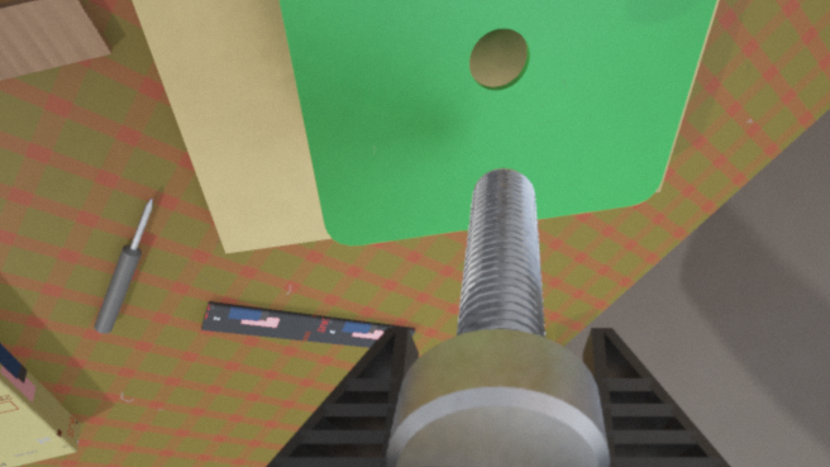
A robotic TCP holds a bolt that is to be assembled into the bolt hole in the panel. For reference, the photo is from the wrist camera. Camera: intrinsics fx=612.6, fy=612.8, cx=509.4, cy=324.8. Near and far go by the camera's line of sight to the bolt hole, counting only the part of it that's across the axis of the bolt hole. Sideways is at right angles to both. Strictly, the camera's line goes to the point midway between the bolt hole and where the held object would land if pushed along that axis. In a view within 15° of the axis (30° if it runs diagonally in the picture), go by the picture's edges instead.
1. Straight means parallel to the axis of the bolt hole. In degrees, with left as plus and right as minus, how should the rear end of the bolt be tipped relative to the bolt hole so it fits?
-10°
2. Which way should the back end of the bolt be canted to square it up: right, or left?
It should be canted right.
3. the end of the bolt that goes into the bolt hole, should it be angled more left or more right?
left
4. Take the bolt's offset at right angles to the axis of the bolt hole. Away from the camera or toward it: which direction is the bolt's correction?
Toward the camera.
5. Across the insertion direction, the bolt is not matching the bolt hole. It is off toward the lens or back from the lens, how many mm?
Back from the lens, 12.2 mm.
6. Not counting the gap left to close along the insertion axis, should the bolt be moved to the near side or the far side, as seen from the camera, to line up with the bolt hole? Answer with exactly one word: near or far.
near
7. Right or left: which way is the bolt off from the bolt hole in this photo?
It's off to the left.
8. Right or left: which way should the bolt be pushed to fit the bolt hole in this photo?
It should be pushed to the right.
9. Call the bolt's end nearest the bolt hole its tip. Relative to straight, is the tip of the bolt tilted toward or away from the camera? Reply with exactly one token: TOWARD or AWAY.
AWAY
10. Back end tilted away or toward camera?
toward
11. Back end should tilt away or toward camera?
away
